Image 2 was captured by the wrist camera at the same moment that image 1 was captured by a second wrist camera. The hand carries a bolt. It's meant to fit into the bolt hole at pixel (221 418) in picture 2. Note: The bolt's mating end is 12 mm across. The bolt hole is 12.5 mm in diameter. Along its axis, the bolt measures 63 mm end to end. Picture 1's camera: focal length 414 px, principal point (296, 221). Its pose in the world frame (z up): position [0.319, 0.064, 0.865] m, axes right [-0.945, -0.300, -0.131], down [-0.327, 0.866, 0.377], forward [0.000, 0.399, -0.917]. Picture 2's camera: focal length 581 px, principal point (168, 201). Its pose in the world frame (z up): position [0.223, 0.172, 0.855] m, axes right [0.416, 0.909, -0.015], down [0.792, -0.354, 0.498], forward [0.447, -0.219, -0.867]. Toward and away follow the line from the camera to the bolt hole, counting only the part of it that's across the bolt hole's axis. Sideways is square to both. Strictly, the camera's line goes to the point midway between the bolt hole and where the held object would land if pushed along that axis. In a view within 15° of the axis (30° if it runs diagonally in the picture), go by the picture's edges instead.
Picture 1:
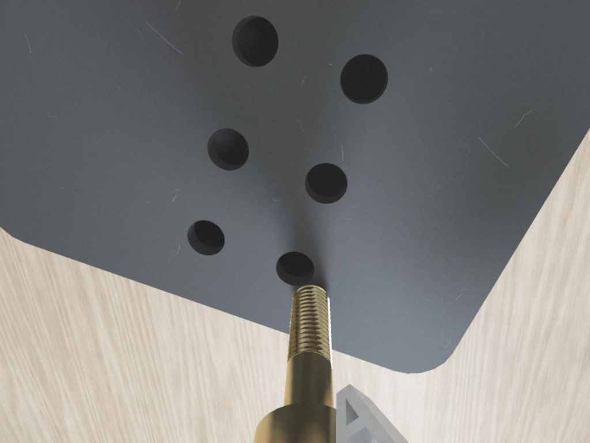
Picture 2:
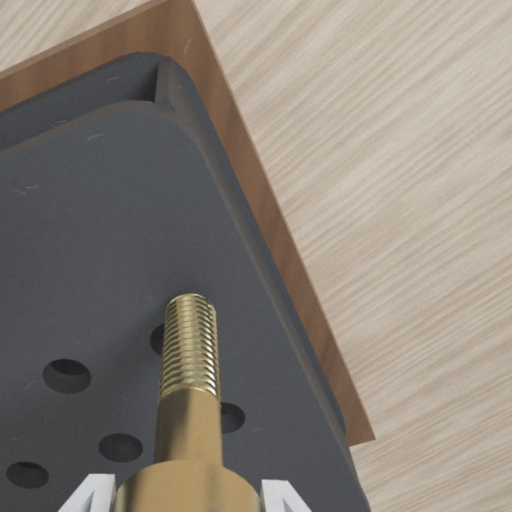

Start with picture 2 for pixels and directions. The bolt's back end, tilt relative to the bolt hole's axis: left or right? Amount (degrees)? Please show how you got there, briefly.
Tip at (190, 313)
30 mm back along its center line: (189, 409)
If it were straight, that would be at (193, 420)
The difference has a component of 3.5 px left
At about 5.38 px/mm, that's 3.5 / 5.38 = 0.7 mm
Its back end leans asin(0.7 / 30) = 1° that way, so its tip points right
Final answer: 1 deg left
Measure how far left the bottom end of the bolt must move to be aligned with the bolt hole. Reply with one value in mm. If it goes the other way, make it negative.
-6.3
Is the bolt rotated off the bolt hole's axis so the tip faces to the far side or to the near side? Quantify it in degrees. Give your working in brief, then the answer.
If it were straight, the bolt would be seen about 41° from end-on
It's seen about 35° from end-on
Its back end leans 41 - 35 = 6° to the near side, so its tip points to the far side
Final answer: 6 deg to the far side
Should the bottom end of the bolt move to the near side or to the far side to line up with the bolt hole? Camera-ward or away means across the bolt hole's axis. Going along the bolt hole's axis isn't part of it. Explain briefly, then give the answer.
Picture 2: tip at (190, 313), bolt hole at (221, 418)
Picture 1: tip at (310, 299), bolt hole at (205, 238)
Let g be the gap along the axis, d the offset away from picture 2's camera, and s the offset to the right in picture 2
s ≈ -6.3 mm
In picture 2 it looks -23.1 mm out along the axis: 0.77 g + 0.64 d + 0.02 s = -23.1
In picture 1 it looks 38.5 mm across the axis (right is positive): -1.0 d + 0.02 s = 38.5
Solving: g = 2.3 mm, d = -38.6 mm
Final answer: far side
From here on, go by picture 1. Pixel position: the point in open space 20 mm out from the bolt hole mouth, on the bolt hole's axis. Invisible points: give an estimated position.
(182, 267)
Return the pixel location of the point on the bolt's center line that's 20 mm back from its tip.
(309, 340)
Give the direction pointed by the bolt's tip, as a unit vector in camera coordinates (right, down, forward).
[0.04, -0.42, 0.91]
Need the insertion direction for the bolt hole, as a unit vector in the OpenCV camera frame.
[0.13, -0.38, 0.92]
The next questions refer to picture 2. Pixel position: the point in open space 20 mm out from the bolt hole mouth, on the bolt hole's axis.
(227, 487)
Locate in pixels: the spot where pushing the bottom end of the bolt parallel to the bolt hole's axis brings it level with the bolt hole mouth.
(190, 307)
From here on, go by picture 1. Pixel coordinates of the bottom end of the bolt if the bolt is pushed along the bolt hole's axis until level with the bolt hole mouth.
(311, 295)
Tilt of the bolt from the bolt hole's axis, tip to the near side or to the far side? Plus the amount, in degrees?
0 deg
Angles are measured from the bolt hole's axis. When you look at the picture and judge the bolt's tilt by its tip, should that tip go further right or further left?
The tip should go further right.
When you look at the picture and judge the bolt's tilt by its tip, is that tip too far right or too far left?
The tip is too far left.
